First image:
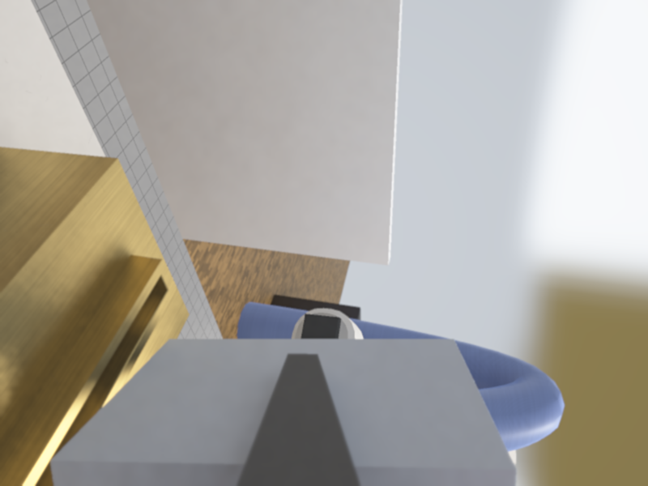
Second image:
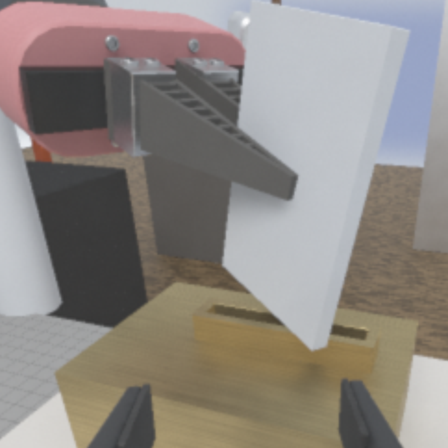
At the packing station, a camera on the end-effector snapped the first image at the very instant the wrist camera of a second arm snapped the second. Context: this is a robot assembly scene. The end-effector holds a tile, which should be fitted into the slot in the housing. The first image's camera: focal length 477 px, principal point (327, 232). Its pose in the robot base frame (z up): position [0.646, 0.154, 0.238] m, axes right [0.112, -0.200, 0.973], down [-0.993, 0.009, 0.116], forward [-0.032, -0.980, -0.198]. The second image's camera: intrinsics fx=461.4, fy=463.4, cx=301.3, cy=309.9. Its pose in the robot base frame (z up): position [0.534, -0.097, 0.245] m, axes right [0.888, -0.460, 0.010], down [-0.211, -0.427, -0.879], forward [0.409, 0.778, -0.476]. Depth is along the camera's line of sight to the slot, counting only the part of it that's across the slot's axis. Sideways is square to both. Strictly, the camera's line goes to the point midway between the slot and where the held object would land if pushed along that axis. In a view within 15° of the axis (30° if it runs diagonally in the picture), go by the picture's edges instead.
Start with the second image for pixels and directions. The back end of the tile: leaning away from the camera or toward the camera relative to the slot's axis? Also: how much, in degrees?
4° toward
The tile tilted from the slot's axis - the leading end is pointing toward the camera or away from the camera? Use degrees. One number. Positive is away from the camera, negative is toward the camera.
4
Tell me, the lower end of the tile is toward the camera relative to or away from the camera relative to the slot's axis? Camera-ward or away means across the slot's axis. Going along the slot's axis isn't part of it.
Away
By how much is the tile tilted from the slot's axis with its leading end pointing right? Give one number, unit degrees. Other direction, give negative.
-10
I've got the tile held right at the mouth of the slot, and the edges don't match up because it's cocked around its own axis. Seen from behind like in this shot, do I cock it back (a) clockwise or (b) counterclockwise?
b
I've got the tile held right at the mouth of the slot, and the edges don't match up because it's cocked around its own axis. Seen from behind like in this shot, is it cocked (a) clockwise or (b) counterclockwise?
a
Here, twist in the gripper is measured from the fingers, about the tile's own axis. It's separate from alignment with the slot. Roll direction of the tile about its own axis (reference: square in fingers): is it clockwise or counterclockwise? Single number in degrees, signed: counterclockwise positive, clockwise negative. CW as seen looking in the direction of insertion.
-10
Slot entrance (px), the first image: (113, 370)
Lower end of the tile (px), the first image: (124, 395)
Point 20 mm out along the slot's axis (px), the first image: (180, 383)
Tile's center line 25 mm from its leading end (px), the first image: (217, 396)
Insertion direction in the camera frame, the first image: [-0.97, -0.12, 0.20]
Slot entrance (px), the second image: (284, 320)
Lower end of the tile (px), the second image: (269, 302)
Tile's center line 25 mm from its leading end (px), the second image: (280, 240)
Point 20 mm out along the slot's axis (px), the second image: (284, 270)
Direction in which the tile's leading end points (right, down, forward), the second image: [-0.19, 0.84, 0.52]
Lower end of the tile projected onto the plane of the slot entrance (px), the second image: (269, 318)
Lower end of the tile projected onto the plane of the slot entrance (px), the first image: (102, 391)
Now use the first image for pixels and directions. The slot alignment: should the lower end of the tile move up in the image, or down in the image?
Up
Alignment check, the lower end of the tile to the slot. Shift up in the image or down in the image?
Up
